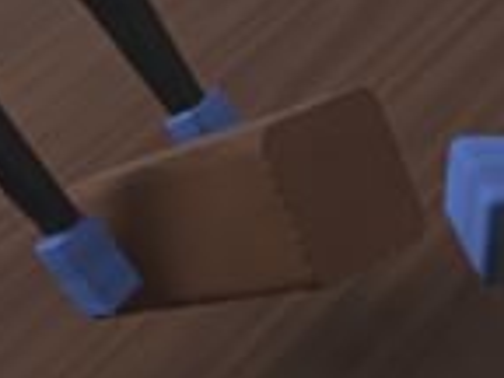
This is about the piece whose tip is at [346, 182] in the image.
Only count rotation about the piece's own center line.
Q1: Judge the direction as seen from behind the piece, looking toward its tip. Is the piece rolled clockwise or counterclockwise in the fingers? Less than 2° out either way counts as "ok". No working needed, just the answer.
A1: Counterclockwise

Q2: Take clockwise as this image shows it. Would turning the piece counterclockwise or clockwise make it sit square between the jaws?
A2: Counterclockwise
